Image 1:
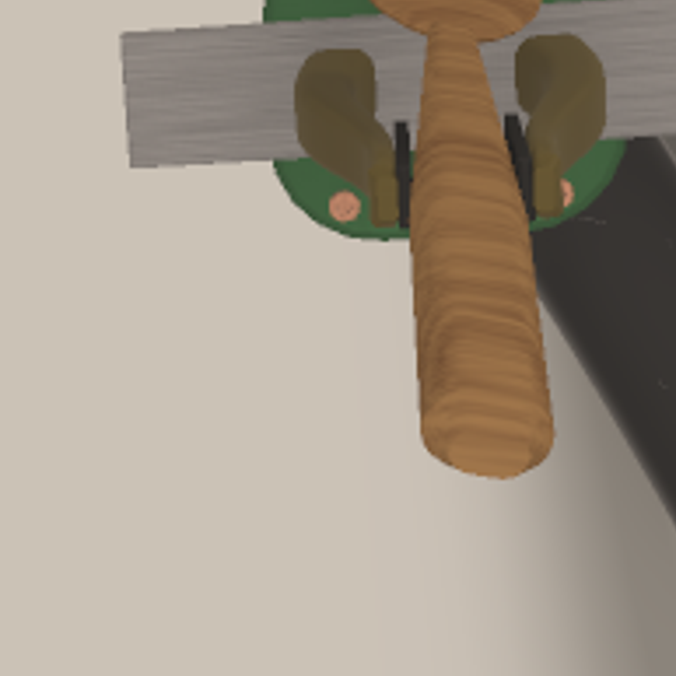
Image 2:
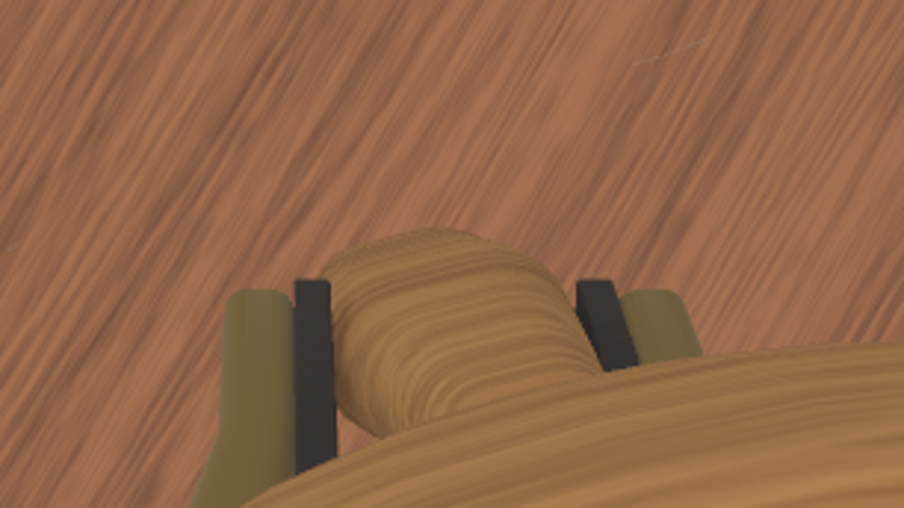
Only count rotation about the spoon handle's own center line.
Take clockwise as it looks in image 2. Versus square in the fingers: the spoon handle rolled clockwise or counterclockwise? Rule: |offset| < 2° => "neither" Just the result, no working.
Counterclockwise
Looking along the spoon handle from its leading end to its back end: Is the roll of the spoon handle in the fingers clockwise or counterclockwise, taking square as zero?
Clockwise
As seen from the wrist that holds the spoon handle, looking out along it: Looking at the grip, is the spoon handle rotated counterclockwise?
Yes
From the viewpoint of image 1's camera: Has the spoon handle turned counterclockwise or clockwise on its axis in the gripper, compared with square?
Clockwise
